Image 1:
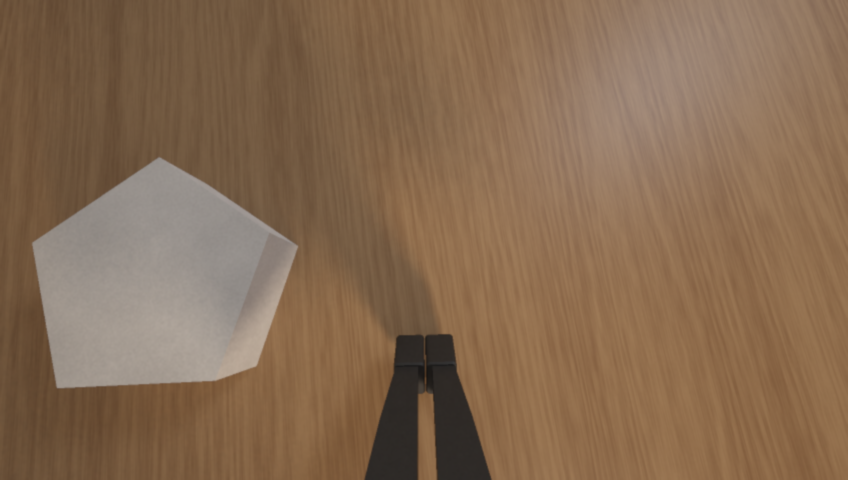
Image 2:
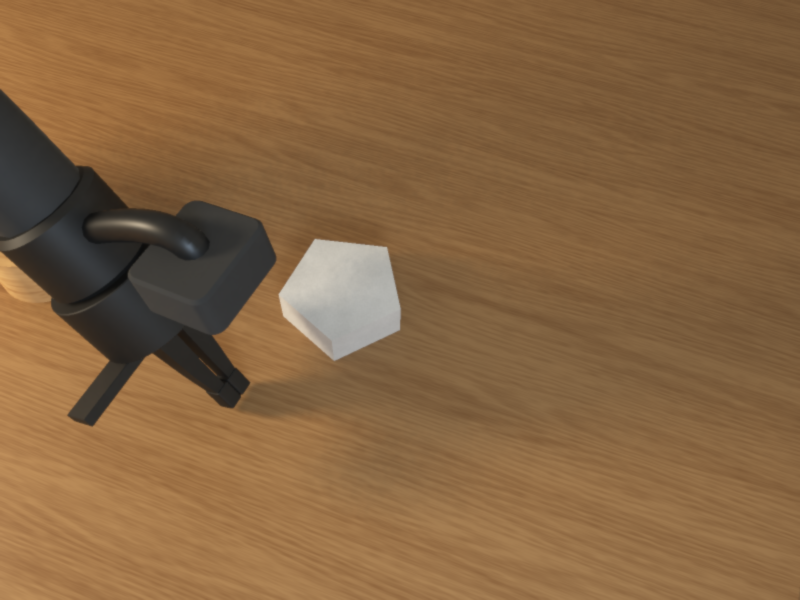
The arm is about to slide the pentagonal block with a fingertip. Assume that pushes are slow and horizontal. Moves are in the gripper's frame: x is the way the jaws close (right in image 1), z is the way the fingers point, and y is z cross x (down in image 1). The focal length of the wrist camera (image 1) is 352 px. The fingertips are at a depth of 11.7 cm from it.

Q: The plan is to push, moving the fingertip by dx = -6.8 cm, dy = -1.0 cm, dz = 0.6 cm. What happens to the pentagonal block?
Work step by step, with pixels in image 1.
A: The push goes from [424, 348] to [221, 318].
In image 1, it goes mostly left.
The center of mass is at [176, 279]. Projected to the push's height, it's at [187, 280].
The push's line passes below the center of mass.
Pushing left, below the center of mass, turns it clockwise.
Answer: It slides, and turns clockwise by about 15° (seen from above).
